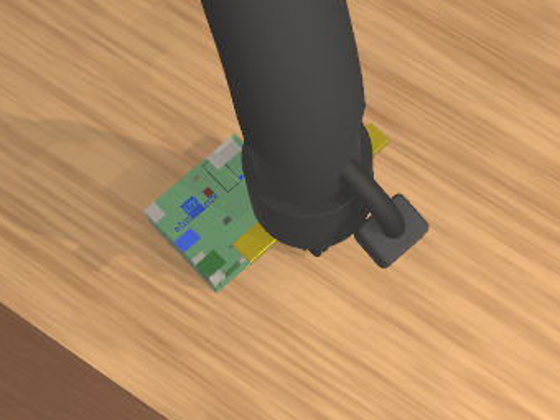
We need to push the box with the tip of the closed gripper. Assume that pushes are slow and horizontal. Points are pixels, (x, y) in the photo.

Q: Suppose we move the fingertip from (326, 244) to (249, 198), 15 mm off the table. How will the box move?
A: It slides, and turns counterclockwise by about 15° (seen from above).
